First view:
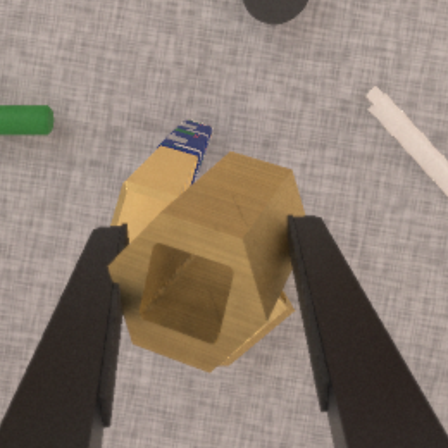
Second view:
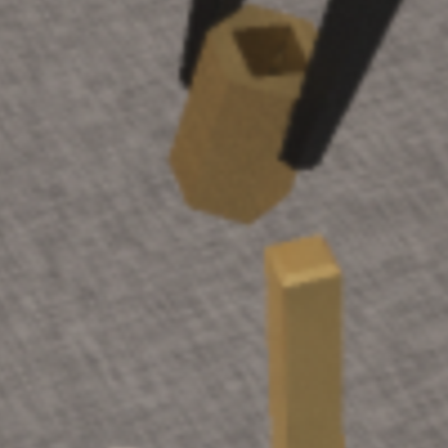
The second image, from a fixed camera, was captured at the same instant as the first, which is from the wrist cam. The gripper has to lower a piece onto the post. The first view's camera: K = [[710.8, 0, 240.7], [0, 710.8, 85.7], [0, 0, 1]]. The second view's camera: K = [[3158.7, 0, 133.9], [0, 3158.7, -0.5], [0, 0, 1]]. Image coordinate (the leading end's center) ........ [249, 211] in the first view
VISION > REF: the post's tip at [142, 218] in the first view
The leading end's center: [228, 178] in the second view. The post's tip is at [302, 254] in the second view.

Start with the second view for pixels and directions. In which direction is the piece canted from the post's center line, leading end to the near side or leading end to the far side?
far side
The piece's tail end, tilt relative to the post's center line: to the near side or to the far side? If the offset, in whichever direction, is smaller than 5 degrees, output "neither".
near side
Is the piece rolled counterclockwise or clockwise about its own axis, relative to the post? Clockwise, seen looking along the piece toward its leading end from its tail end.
counterclockwise
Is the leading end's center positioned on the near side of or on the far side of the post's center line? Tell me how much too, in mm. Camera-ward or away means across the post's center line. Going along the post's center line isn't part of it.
far side, 17.2 mm
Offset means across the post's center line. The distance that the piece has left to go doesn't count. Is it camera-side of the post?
No.
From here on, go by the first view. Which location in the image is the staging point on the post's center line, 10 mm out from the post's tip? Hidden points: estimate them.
[135, 229]
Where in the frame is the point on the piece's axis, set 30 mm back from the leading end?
[203, 270]
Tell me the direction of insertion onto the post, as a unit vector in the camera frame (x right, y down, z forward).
[0.00, -0.03, 1.00]
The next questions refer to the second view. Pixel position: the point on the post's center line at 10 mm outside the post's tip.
[302, 217]
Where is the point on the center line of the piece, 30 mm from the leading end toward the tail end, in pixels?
[261, 80]
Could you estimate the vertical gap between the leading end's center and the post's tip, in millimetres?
6.2 mm
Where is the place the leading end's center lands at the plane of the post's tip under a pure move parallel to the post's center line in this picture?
[229, 201]
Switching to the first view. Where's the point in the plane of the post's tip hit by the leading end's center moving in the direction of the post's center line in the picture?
[248, 205]
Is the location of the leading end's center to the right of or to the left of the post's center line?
right
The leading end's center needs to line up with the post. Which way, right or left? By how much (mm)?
left, 22.5 mm
